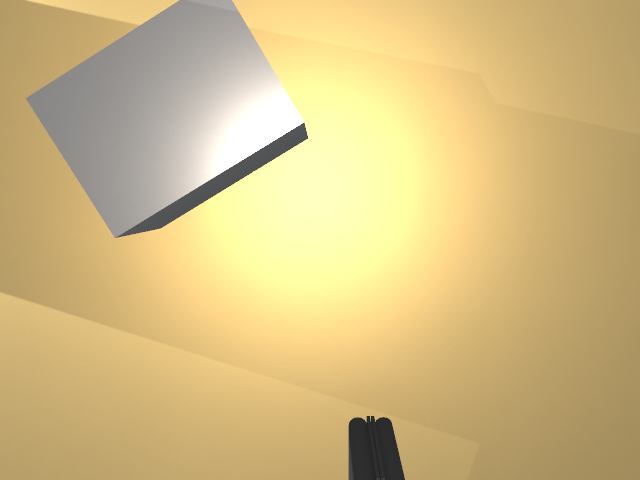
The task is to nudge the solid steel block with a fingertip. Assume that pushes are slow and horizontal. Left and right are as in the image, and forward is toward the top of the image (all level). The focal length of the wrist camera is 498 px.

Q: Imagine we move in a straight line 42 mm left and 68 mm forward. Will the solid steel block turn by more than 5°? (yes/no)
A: yes

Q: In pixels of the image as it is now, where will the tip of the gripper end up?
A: (169, 134)

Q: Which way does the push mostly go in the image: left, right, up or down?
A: up

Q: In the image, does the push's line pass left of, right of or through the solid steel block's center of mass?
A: Left of it
